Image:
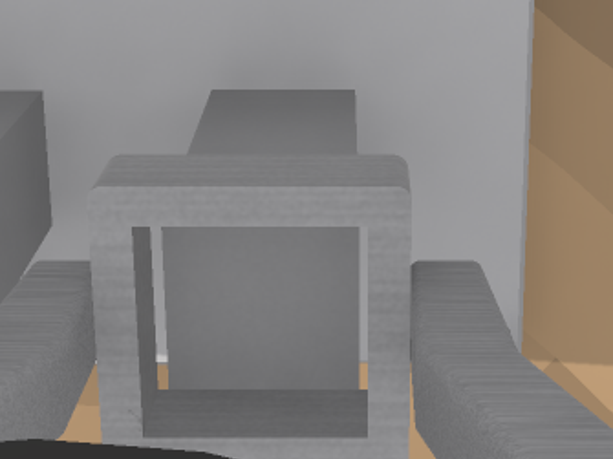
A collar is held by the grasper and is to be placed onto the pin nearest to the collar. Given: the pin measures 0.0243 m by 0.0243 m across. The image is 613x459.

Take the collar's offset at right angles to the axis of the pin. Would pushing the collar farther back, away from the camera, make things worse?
No
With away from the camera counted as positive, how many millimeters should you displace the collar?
3 mm
